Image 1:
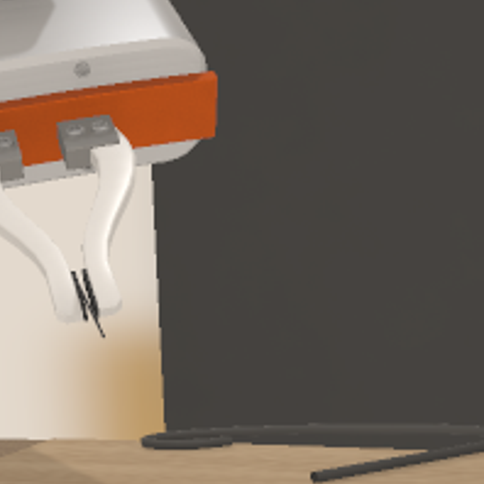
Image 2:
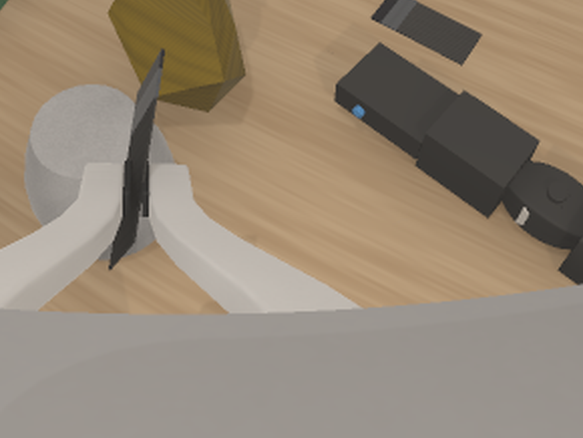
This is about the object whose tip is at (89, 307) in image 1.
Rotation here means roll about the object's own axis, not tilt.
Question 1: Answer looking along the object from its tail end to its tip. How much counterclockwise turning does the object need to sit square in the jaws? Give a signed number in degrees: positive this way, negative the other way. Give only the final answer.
15
